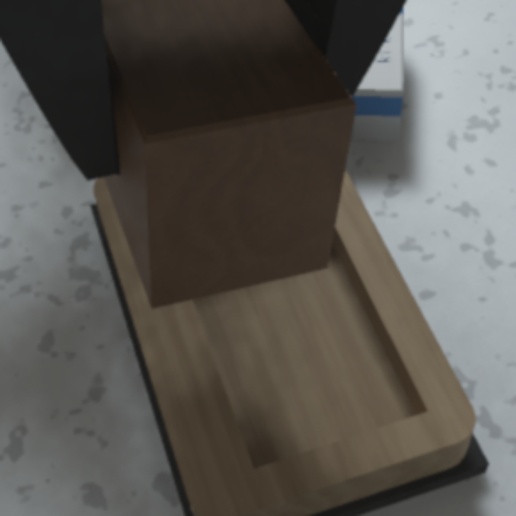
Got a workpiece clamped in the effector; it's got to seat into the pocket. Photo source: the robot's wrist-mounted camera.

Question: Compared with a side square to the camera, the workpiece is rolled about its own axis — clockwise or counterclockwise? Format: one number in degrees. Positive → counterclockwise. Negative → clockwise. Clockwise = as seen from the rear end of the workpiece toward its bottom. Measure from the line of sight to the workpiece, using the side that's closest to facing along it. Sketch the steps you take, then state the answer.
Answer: Across its bottom, its midline runs from [118, 210] to [272, 178]
Square to the camera, that would run from [116, 193] to [277, 195]
So it's rolled about 18° counterclockwise
Final answer: 18

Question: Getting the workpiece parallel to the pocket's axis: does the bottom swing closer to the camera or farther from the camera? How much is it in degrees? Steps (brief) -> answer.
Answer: If it were straight, the workpiece would be seen about 41° from end-on
It's seen about 47° from end-on
Its rear end leans 47 - 41 = 6° farther from the camera, so its bottom points closer to the camera
Final answer: Farther, 6 degrees

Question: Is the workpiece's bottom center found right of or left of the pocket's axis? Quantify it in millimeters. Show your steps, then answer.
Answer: Bottom at [197, 194], pocket at [294, 329]
Gap along the axis ≈ 39.1 mm
Pushed straight in, it lands at [217, 313]
Its miss has a component of 74.9 px left
Scale that way ≈ 4.75 px/mm
Offset = 74.9 / 4.75 = 15.8 mm
Final answer: Left, 15.8 mm

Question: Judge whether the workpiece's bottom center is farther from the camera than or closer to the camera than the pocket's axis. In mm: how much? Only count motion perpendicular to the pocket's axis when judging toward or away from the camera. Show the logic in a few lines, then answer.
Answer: Bottom at [197, 194], pocket at [294, 329]
Gap along the axis ≈ 39.1 mm
Pushed straight in, it lands at [217, 313]
Its miss has a component of 23.8 px farther from the camera
Scale that way ≈ 4.02 px/mm
Offset = 23.8 / 4.02 = 5.9 mm
Final answer: Farther, 5.9 mm
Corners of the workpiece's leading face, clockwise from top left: [89, 129], [231, 103], [321, 269], [154, 307]
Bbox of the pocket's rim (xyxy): [177, 211, 428, 468]
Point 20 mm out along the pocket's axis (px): [292, 274]
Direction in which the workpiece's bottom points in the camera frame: [-0.02, 0.65, 0.76]
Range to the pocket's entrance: 19.0 cm
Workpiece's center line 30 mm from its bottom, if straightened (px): [176, 65]
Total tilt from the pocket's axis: 10 degrees
